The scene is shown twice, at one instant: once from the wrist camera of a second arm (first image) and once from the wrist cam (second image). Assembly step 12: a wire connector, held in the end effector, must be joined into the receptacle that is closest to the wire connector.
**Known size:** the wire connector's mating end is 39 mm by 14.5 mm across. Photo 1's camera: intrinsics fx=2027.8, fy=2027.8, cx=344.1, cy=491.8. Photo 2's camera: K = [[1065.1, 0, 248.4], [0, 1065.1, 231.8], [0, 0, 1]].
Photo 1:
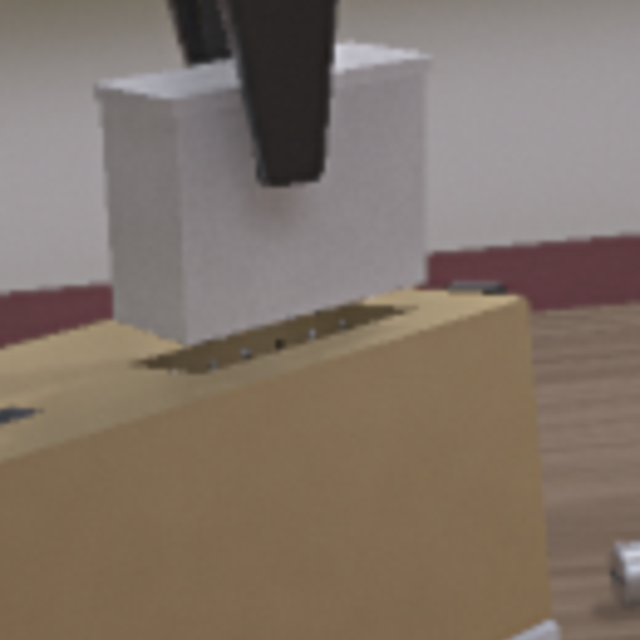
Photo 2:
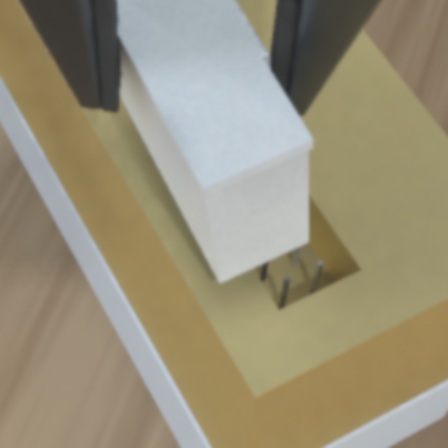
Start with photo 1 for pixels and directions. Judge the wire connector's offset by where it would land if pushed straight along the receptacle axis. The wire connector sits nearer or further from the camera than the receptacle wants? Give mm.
Nearer, 8.0 mm.
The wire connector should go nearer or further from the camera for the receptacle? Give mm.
Further, 8.0 mm.
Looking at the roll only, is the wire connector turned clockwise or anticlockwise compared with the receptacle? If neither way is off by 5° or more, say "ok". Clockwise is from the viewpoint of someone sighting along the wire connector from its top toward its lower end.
ok
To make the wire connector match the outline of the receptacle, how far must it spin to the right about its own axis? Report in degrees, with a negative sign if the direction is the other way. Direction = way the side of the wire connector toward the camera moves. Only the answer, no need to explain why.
4
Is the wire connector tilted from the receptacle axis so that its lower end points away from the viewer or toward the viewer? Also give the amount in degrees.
away, 6°
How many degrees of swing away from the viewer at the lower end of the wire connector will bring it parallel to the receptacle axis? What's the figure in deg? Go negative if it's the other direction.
-6
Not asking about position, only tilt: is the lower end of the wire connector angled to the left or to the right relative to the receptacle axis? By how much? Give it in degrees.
left, 4°
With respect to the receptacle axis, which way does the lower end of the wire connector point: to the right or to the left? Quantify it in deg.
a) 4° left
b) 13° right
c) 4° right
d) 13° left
a
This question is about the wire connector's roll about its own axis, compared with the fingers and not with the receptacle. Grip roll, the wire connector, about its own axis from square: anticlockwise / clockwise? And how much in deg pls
anticlockwise, 26°
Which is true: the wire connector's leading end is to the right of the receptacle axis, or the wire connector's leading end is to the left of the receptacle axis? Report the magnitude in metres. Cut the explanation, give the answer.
right, 0.0002 m
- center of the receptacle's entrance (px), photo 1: (276, 335)
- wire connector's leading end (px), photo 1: (274, 302)
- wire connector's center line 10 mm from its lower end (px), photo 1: (272, 224)
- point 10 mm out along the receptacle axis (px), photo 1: (268, 259)
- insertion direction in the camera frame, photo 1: [0.10, 0.96, 0.27]
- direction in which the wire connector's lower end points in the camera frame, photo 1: [0.02, 0.93, 0.36]
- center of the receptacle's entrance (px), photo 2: (256, 193)
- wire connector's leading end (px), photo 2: (208, 162)
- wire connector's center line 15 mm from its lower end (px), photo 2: (199, 107)
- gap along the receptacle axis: 0.0058 m
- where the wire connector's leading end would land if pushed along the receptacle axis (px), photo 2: (206, 183)
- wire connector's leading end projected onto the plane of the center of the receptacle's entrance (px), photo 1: (280, 348)
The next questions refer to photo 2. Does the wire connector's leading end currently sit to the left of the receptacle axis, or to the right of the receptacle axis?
left
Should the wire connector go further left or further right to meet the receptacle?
right
